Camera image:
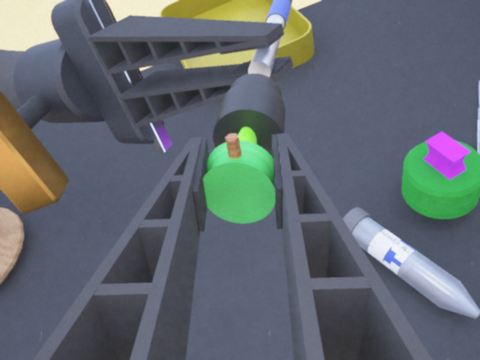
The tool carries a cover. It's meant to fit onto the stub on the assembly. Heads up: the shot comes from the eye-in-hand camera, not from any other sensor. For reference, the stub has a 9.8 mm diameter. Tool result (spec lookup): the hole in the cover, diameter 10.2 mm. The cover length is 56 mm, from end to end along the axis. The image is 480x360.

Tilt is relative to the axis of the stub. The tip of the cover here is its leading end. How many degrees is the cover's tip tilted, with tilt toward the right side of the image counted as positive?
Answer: -4°
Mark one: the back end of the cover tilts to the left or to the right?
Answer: right
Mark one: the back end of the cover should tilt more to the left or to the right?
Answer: left
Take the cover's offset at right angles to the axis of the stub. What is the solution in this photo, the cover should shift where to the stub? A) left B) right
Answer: A
